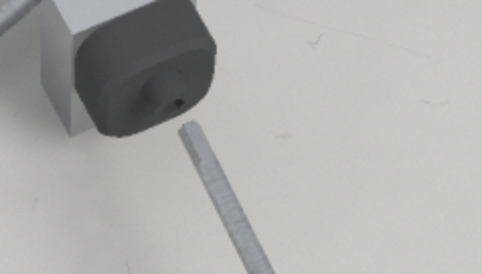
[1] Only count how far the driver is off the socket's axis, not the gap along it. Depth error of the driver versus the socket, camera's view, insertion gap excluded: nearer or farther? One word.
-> nearer
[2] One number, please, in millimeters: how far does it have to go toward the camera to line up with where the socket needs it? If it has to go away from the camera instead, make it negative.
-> -3 mm
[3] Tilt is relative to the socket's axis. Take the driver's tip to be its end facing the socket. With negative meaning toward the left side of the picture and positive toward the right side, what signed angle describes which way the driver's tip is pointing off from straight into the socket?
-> +3°
